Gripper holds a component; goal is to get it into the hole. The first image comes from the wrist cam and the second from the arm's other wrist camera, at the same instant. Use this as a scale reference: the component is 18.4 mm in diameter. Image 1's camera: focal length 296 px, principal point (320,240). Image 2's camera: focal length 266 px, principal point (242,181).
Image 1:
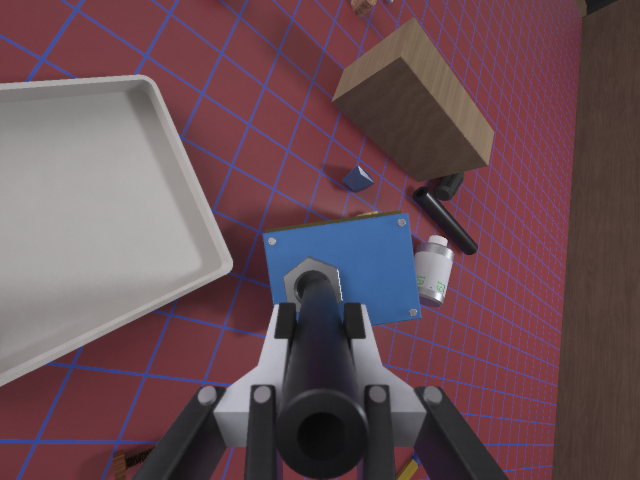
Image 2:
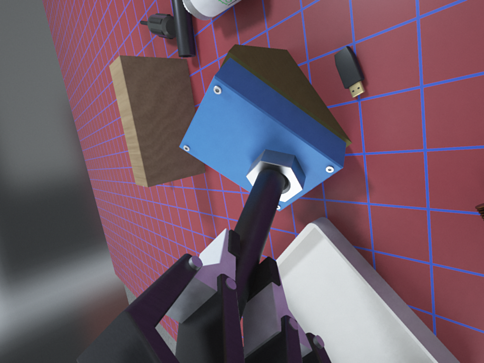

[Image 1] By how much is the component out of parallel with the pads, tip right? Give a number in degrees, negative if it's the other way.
0
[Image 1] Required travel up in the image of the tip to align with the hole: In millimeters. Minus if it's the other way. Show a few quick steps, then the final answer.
Tip at (319,293), hole at (312,289)
Gap along the axis ≈ 1.9 mm
Pushed straight in, it lands at (319,292)
Its miss has a component of 3.8 px down in the image
Scale that way ≈ 1.65 px/mm
Offset = 3.8 / 1.65 = 2.3 mm
Final answer: 2.3
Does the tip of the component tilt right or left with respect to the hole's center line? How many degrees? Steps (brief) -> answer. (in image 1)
Tip at (319,293)
50 mm back along its center line: (319,320)
If it were straight, that would be at (318,321)
The difference has a component of 1.0 px right
At about 2.36 px/mm, that's 1.0 / 2.36 = 0.4 mm
Its rear end leans asin(0.4 / 50) = 0° that way
Final answer: 0°
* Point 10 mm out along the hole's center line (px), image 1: (312,293)
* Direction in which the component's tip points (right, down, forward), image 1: [-0.01, -0.05, 1.00]
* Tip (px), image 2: (271,180)
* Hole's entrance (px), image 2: (273,182)
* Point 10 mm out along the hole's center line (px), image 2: (269,194)
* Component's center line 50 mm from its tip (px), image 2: (245,246)
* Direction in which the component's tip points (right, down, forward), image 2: [0.33, -0.69, 0.64]
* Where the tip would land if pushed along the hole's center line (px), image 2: (271,178)
